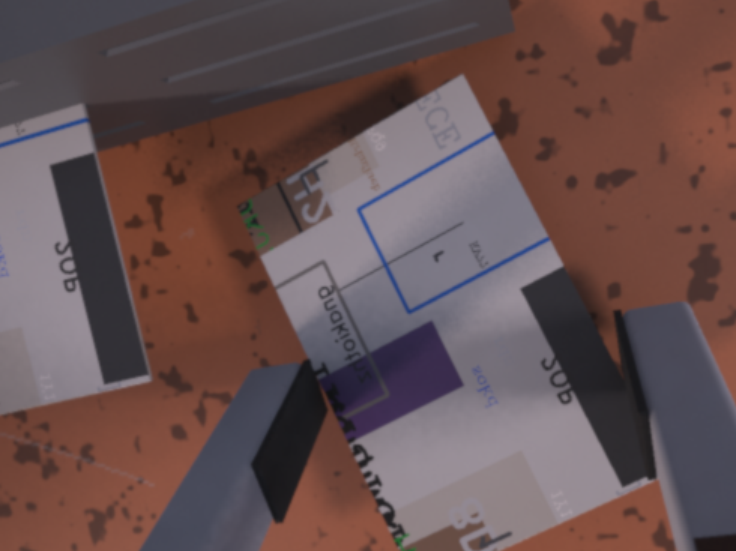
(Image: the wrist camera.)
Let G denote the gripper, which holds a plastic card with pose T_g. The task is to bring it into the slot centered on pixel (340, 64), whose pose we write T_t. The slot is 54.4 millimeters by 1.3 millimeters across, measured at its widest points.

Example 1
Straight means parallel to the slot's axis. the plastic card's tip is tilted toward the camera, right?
no
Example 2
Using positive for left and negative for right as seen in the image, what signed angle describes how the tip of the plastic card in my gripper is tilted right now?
13°
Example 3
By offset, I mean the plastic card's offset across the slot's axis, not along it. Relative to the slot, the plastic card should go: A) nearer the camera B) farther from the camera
A
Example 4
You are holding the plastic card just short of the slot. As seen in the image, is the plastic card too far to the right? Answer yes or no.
No
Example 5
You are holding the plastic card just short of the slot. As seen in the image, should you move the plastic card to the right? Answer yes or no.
Yes
